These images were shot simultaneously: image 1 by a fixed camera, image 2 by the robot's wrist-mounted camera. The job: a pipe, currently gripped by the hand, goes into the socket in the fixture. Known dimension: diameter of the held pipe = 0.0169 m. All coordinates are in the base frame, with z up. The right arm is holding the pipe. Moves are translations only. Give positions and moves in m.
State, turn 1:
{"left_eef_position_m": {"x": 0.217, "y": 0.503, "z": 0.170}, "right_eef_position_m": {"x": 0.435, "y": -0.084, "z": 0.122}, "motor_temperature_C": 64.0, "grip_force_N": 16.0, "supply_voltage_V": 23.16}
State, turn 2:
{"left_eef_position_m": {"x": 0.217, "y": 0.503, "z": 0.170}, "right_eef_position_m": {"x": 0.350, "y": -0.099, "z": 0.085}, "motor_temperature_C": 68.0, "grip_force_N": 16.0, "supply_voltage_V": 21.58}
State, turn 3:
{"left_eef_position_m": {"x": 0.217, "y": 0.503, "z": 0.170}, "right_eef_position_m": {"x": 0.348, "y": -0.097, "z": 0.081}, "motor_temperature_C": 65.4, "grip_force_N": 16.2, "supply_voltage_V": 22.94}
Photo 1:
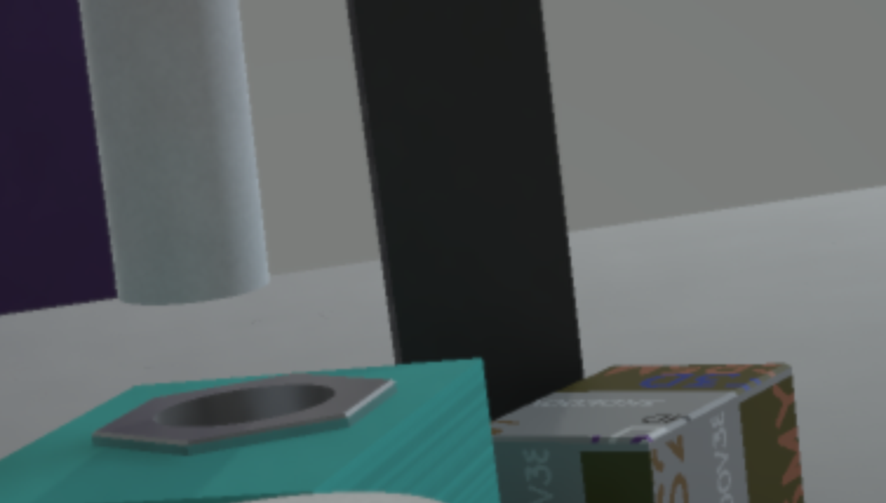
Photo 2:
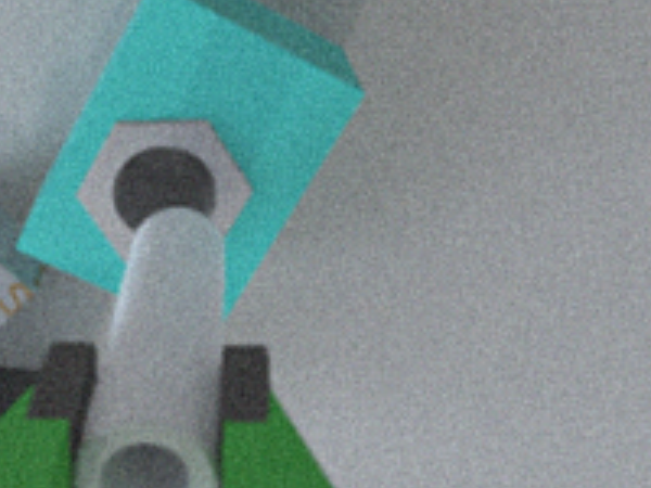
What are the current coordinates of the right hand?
{"x": 0.348, "y": -0.097, "z": 0.081}
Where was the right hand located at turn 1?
{"x": 0.435, "y": -0.084, "z": 0.122}
